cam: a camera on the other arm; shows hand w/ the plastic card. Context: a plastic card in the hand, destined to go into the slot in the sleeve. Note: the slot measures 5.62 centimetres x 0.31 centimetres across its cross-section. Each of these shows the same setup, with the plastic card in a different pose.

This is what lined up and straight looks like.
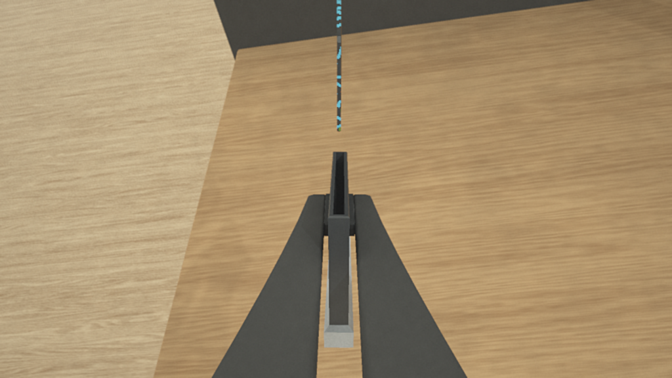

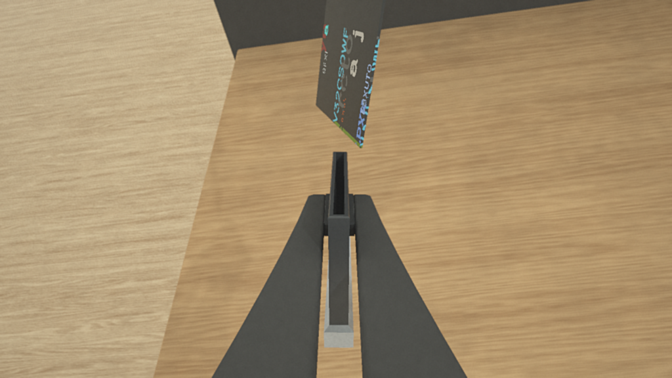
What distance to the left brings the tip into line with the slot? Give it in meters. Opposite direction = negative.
-0.0014
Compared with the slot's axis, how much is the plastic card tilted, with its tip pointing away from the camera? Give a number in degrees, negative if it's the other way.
2
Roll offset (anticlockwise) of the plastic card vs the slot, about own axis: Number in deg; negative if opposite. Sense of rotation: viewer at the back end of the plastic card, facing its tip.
18
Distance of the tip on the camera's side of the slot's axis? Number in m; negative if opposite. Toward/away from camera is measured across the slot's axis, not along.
-0.0234
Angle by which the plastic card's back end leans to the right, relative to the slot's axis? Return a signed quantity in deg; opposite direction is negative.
7
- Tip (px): x=335, y=123
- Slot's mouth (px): x=339, y=177

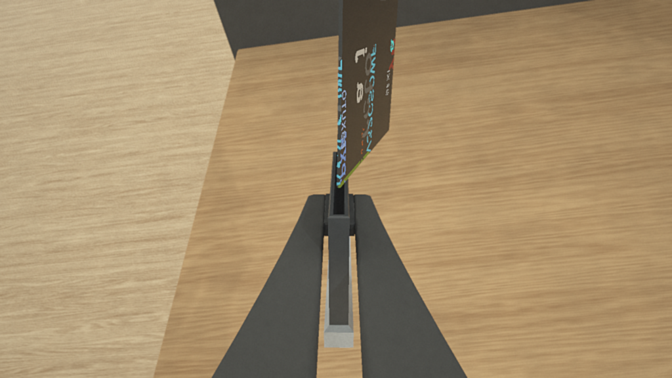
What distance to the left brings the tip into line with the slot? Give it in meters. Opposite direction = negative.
0.0089
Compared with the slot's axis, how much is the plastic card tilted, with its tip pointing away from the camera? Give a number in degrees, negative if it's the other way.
4
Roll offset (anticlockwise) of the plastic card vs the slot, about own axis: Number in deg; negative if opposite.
-20
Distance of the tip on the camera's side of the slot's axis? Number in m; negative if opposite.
0.0003
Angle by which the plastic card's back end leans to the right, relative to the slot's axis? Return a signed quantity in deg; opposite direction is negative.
1
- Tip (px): x=367, y=154
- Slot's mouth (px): x=339, y=177

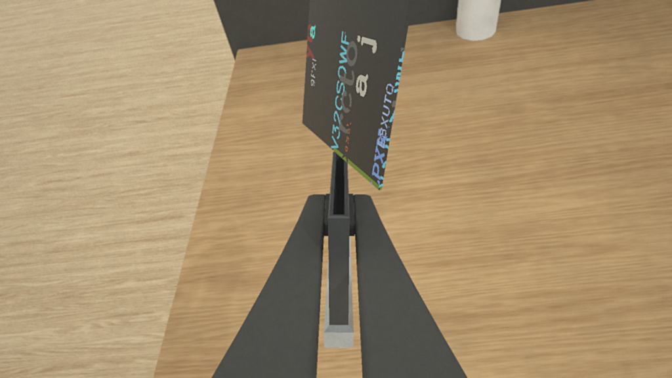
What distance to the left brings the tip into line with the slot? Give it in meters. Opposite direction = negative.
-0.0015
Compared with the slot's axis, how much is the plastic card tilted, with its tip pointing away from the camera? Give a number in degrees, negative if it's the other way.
3
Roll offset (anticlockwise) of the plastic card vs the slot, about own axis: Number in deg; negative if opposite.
25
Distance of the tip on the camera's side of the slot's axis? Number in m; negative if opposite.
0.0092
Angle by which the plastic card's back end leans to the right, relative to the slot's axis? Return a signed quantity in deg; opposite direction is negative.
6
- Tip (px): x=334, y=151
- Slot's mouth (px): x=339, y=177

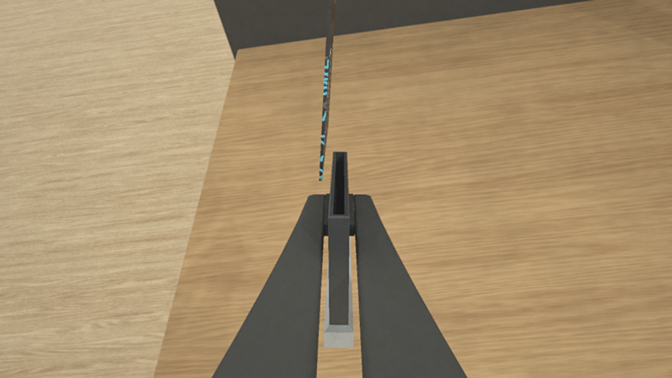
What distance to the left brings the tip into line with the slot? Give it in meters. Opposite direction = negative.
-0.0050
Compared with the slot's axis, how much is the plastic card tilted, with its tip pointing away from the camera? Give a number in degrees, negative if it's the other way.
3
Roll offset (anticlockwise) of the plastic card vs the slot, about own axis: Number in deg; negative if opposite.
0
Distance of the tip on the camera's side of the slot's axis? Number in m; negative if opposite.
-0.0069
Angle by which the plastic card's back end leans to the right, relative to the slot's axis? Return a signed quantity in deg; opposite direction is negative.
4
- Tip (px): x=324, y=148
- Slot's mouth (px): x=339, y=177

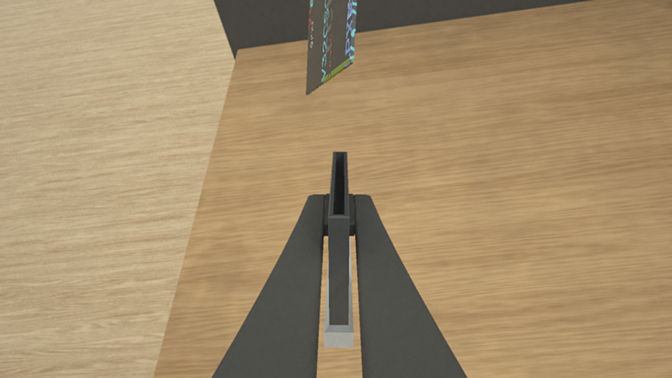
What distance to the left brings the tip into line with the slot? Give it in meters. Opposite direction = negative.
-0.0045
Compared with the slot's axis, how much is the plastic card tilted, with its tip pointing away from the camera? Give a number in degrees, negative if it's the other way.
-18
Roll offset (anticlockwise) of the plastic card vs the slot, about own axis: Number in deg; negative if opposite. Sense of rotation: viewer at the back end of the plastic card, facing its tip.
15
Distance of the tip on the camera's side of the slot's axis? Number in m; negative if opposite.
0.0042
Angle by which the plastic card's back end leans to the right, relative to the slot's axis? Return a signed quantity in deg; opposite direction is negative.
3
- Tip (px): x=324, y=82
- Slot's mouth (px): x=339, y=177

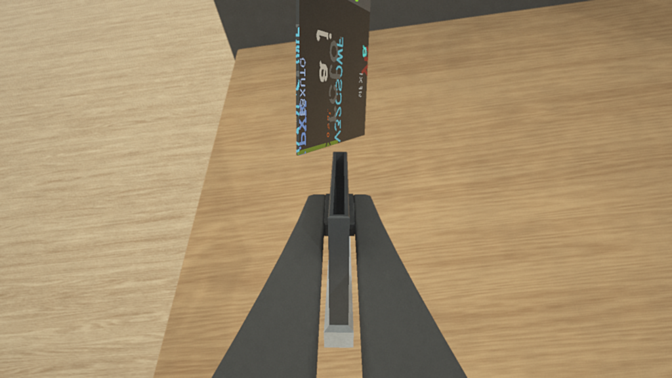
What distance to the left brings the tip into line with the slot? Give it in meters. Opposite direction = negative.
-0.0010
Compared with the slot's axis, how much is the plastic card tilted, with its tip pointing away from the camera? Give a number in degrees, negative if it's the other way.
-8
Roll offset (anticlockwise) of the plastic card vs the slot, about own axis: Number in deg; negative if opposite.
-22
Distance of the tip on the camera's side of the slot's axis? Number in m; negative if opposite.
-0.0046
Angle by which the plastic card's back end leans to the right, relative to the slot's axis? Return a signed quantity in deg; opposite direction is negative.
2
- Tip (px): x=336, y=143
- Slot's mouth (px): x=339, y=177

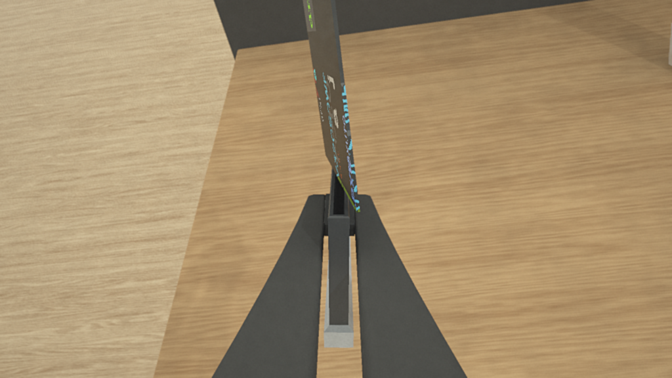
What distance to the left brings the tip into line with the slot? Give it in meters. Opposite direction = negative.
0.0000
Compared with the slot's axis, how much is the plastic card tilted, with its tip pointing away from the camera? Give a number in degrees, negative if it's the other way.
0
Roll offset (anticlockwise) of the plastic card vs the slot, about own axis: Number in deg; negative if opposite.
11
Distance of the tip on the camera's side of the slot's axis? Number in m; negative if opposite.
0.0034
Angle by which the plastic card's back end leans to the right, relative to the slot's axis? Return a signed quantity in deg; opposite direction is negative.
-7
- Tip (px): x=339, y=178
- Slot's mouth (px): x=339, y=177
